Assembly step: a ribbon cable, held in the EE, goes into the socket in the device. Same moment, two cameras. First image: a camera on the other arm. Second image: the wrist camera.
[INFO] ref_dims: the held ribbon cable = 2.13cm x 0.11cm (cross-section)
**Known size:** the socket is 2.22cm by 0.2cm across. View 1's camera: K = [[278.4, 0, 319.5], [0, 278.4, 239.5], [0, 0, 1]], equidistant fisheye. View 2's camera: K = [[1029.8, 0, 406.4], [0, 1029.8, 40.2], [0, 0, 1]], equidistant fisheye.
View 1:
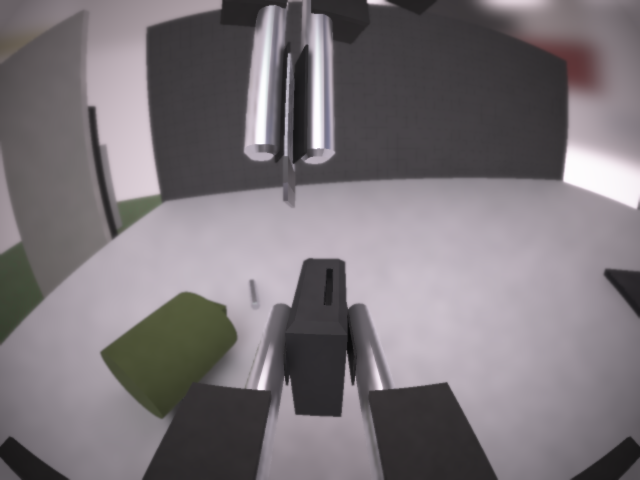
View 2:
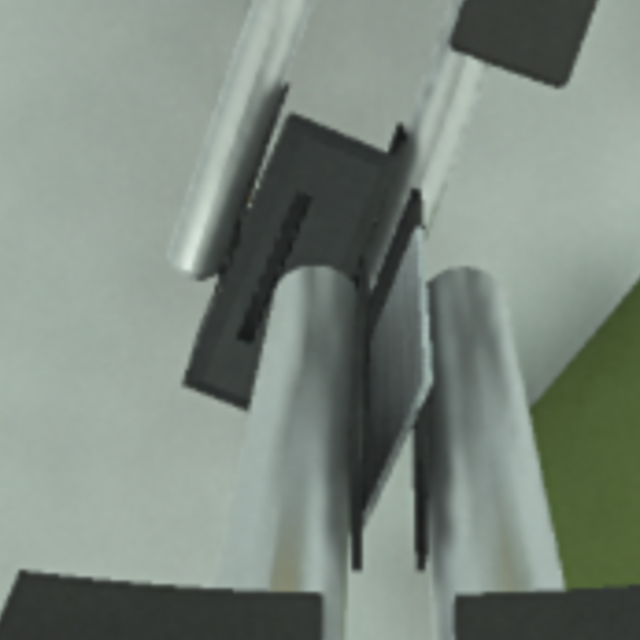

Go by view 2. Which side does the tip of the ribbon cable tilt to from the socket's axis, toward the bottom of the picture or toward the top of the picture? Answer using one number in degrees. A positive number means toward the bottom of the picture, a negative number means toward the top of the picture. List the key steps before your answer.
Tip at (384, 271)
30 mm back along its center line: (382, 428)
If it were straight, that would be at (427, 323)
The difference has a component of 109.1 px toward the bottom of the picture
At about 11.32 px/mm, that's 109.1 / 11.32 = 9.6 mm
Its tail end leans asin(9.6 / 30) = 19° that way, so its tip points toward the top of the picture
Final answer: -19
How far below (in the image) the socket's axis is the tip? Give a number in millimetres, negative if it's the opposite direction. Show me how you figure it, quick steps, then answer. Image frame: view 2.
Tip at (384, 271), socket at (273, 269)
Gap along the axis ≈ 28.0 mm
Pushed straight in, it lands at (361, 241)
Its miss has a component of 27.2 px toward the top of the picture
Scale that way ≈ 7.14 px/mm
Offset = 27.2 / 7.14 = 3.8 mm
Final answer: -3.8
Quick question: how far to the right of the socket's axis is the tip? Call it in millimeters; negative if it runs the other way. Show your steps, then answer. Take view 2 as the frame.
Tip at (384, 271), socket at (273, 269)
Gap along the axis ≈ 28.0 mm
Pushed straight in, it lands at (361, 241)
Its miss has a component of 87.8 px to the right
Scale that way ≈ 7.24 px/mm
Offset = 87.8 / 7.24 = 12.1 mm
Final answer: 12.1
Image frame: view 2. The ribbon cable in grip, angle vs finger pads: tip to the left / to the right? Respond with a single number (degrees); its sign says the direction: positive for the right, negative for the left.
0
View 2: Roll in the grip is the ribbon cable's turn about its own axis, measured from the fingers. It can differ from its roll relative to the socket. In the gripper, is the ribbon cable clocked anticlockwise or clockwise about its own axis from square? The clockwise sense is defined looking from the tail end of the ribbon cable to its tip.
Clockwise
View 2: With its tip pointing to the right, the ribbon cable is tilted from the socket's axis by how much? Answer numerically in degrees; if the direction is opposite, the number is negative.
7
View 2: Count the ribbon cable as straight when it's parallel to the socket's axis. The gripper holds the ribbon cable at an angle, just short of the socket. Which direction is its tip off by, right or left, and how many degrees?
Right, 7 degrees
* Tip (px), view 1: (289, 205)
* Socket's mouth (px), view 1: (328, 284)
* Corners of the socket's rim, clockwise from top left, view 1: (327, 267), (332, 268), (331, 304), (324, 304)
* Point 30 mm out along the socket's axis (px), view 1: (329, 190)
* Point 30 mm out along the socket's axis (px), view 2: (276, 309)
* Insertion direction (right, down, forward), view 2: [-0.14, 0.08, 0.99]
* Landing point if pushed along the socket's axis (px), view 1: (295, 297)
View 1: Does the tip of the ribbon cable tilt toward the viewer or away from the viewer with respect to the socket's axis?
Toward
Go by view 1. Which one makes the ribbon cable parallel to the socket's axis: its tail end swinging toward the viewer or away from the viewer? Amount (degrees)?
Toward, 20°
